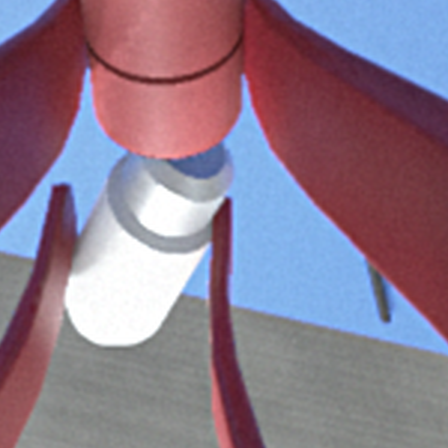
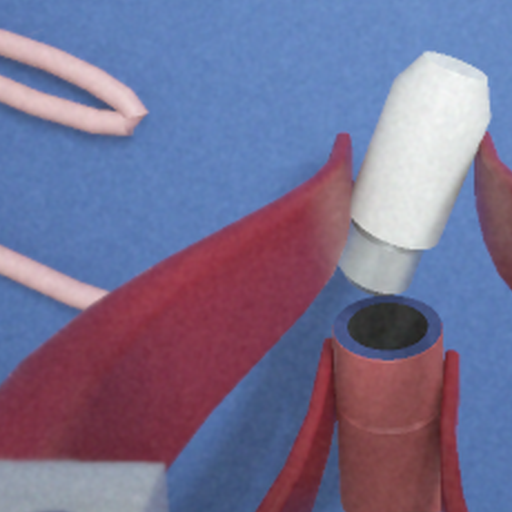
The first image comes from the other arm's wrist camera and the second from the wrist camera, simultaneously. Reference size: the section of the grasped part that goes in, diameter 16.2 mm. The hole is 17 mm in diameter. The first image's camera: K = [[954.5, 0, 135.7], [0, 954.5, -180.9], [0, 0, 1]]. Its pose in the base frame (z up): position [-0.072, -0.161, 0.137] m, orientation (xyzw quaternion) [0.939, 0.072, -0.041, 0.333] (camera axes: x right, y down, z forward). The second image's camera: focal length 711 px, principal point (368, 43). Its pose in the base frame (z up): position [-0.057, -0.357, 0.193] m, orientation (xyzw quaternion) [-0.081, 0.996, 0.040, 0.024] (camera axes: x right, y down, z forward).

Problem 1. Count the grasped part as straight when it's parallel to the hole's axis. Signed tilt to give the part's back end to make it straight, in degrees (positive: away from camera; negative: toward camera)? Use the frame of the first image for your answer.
-2.9°

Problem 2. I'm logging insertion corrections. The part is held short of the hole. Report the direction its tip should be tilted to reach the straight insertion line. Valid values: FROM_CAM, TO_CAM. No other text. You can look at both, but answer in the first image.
FROM_CAM

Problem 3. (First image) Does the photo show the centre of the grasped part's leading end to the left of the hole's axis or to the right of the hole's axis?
Right

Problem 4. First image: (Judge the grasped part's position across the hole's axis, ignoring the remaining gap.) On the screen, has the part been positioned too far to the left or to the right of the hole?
It has been positioned too far to the right.

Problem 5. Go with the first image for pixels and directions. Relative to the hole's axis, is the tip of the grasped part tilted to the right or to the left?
Right
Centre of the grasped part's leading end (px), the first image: (192, 147)
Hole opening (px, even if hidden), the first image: (168, 98)
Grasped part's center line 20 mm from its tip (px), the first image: (152, 219)
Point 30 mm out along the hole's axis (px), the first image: (175, 223)
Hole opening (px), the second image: (387, 325)
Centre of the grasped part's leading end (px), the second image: (369, 278)
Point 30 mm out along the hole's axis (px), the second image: (384, 191)
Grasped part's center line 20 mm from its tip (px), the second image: (403, 194)
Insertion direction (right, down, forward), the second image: [0.03, 0.98, 0.20]
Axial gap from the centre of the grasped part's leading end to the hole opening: 0.0107 m
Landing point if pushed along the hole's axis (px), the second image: (371, 325)
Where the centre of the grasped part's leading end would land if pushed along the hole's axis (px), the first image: (190, 100)
